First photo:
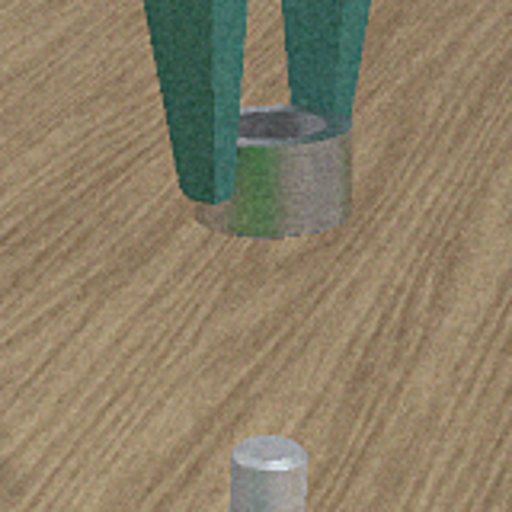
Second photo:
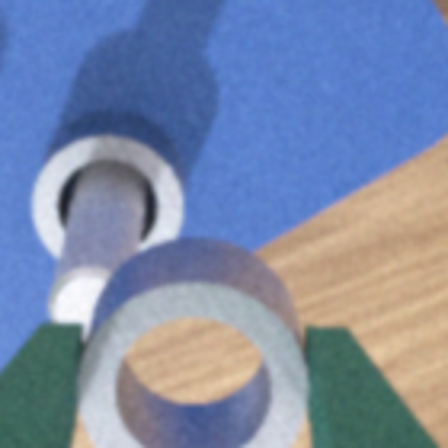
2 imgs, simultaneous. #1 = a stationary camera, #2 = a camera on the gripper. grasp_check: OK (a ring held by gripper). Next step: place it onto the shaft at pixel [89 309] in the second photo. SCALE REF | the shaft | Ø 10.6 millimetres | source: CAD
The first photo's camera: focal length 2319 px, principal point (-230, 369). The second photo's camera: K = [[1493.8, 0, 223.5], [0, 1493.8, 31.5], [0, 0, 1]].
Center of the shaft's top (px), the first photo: (269, 447)
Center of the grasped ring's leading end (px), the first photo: (272, 214)
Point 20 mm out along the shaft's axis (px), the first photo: (275, 314)
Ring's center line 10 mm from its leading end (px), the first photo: (272, 146)
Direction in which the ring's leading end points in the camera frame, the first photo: [0.08, 0.93, 0.35]
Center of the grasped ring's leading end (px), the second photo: (194, 336)
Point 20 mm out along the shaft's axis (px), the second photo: (76, 386)
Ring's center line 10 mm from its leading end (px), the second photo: (193, 377)
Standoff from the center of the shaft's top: 28.6 mm
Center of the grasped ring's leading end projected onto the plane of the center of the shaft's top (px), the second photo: (196, 232)
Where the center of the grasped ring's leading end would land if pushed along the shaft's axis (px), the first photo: (265, 400)

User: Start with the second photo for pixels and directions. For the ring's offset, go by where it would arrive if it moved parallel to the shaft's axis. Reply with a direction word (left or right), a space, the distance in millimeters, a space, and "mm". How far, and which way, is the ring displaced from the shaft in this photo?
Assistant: right 12.1 mm

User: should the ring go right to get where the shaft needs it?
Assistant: no

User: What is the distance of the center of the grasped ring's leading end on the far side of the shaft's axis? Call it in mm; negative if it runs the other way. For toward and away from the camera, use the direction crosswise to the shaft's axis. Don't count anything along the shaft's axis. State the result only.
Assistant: -11.6

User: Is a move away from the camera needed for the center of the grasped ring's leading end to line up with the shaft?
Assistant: Yes

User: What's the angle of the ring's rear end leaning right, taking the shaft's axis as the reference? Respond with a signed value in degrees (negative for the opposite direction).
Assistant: 0
